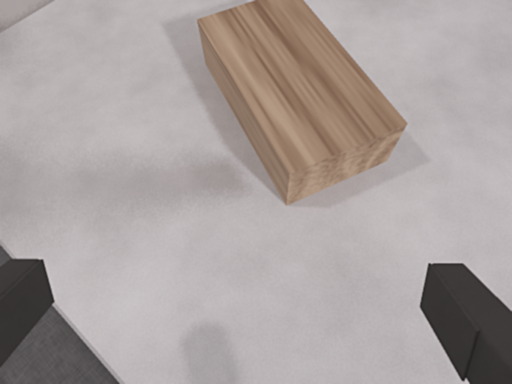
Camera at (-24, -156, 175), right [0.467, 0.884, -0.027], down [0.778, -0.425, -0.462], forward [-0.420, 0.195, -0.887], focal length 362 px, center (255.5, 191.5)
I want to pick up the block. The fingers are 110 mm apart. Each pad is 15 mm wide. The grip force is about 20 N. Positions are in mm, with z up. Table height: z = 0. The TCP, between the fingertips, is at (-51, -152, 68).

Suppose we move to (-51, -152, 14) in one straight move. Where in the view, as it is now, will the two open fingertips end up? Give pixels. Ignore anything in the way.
(116, 311) and (373, 315)

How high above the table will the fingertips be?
14 mm

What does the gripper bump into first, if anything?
Nothing
